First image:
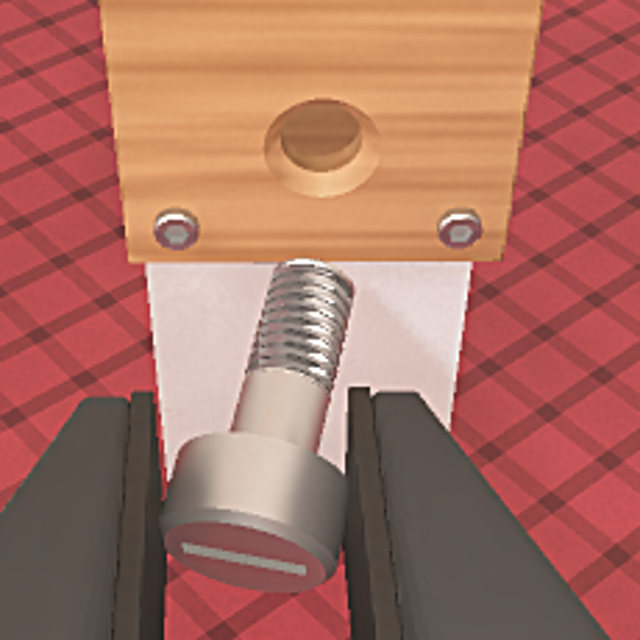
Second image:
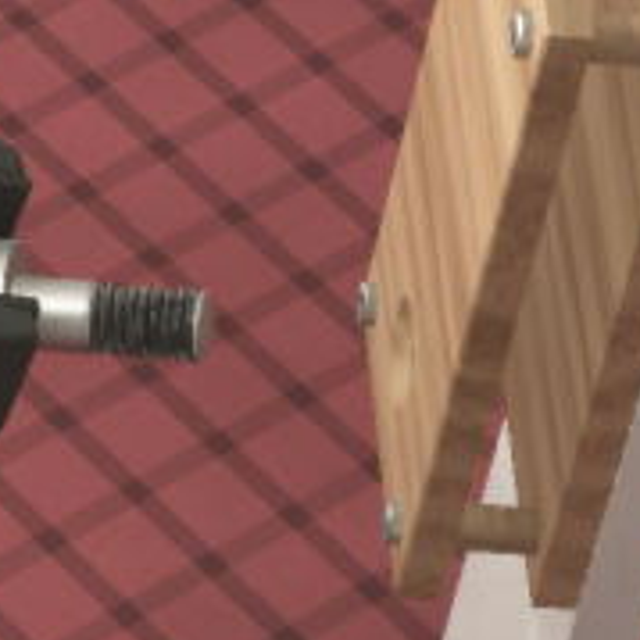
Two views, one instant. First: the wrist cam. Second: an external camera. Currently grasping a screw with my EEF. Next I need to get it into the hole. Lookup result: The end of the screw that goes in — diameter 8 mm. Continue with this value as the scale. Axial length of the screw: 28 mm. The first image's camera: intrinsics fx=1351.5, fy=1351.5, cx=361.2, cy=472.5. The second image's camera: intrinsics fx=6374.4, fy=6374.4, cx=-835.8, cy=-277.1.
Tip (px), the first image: [314, 282]
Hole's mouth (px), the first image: [322, 149]
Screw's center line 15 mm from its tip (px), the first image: [278, 423]
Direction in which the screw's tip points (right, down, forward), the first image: [0.19, -0.88, 0.44]
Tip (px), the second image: [205, 326]
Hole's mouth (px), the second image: [402, 352]
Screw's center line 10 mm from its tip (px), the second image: [111, 319]
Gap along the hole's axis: 20.4 mm
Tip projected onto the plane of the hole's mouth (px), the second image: [401, 339]
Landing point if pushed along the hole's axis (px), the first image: [306, 146]

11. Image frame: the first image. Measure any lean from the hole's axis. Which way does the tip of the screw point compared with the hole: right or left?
Right

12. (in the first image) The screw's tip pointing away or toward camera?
toward

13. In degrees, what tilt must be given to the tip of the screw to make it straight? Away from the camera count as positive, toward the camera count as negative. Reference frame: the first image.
+13.6°

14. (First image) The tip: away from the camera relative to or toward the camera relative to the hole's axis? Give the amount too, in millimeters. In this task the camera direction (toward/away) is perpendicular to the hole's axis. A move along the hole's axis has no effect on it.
0.4 mm toward

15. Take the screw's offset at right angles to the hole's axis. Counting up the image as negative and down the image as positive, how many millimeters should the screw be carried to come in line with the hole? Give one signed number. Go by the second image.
+1.4 mm

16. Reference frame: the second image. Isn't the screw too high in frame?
Yes
